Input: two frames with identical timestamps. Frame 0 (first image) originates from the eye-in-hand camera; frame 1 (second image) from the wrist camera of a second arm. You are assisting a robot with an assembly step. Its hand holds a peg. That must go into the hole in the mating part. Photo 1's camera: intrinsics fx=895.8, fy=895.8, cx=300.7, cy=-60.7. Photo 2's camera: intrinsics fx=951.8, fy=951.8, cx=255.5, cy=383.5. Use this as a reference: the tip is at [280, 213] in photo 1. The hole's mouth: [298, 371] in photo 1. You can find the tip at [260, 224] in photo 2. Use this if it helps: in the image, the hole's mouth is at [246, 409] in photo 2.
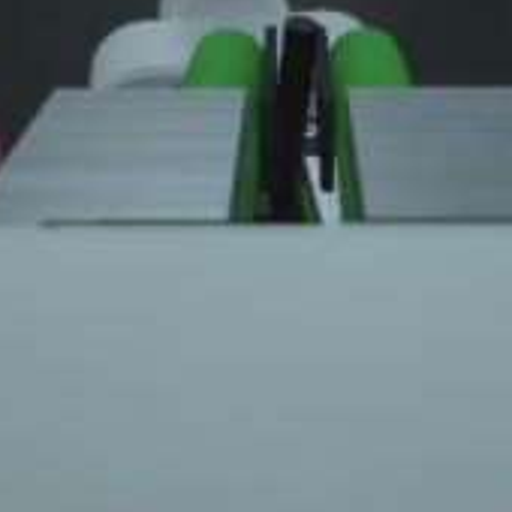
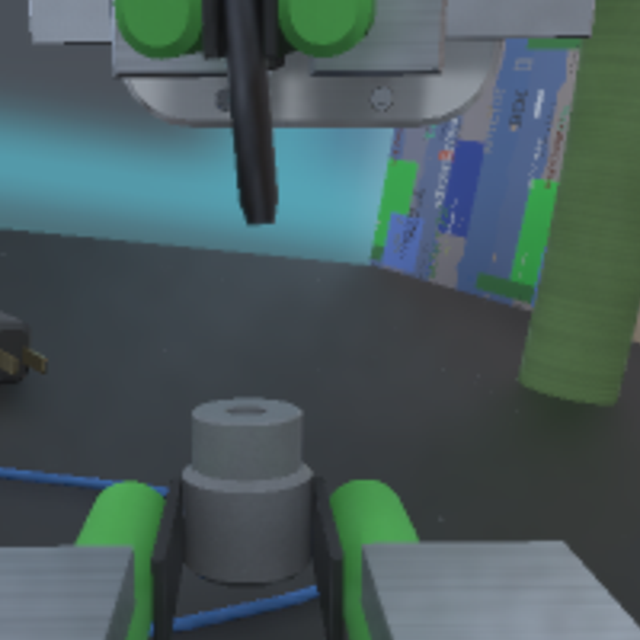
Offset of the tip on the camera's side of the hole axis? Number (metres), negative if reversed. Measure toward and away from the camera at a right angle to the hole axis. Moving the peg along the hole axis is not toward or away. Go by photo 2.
+0.0076
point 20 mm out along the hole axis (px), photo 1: [299, 277]
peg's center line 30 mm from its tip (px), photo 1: [298, 54]
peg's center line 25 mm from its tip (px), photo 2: [243, 26]
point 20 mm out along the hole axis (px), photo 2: [245, 272]
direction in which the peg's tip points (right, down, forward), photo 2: [0.09, 0.98, 0.18]
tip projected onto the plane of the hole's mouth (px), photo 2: [262, 422]
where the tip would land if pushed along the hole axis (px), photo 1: [279, 337]
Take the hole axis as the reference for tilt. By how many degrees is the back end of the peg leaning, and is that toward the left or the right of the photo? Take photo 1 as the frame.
5°, toward the right.
